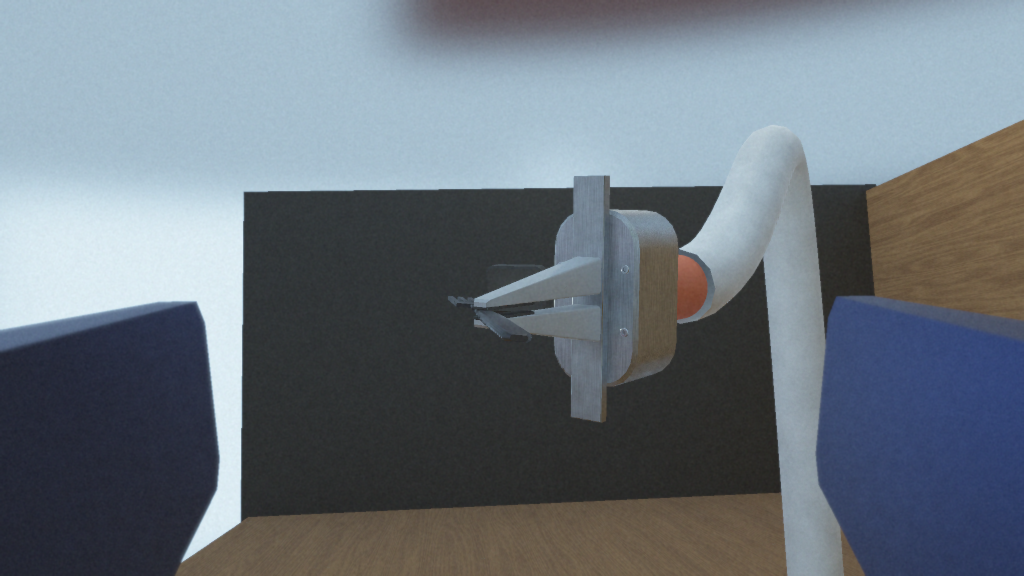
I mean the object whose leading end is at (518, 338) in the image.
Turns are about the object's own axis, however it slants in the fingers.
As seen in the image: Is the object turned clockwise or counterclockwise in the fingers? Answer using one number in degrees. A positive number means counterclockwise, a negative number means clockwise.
-5
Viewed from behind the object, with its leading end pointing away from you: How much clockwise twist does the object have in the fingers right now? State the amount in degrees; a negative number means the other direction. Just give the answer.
-5
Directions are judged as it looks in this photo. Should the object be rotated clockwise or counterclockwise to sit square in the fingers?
Counterclockwise
